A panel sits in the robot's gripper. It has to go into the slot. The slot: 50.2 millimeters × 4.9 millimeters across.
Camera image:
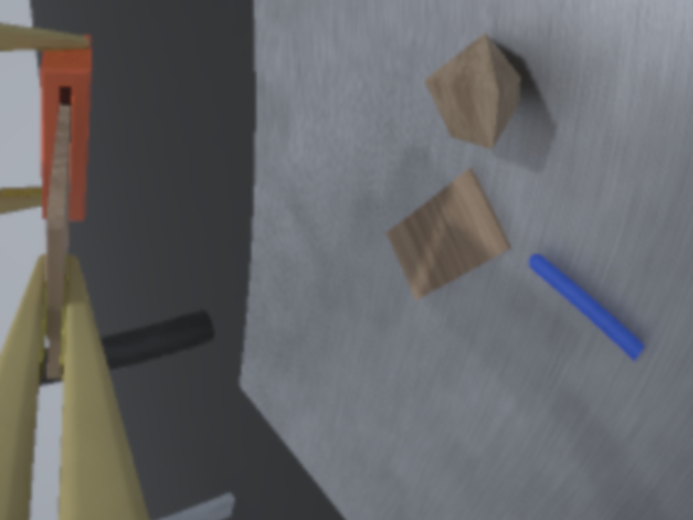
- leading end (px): (64, 166)
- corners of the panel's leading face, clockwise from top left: (59, 105), (70, 105), (69, 221), (59, 221)
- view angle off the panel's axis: 25°
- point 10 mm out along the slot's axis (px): (63, 158)
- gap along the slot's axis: 6.6 mm
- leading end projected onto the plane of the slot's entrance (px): (65, 157)
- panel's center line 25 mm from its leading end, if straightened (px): (62, 205)
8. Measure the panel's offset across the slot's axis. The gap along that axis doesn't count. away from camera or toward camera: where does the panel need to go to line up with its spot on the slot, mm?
toward camera, 5.4 mm
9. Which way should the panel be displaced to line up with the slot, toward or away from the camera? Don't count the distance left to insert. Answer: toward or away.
toward
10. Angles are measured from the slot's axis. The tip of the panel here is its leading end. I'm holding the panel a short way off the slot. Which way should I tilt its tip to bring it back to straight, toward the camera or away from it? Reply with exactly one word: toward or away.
toward
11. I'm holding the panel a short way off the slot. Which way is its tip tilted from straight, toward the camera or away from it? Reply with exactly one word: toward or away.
away
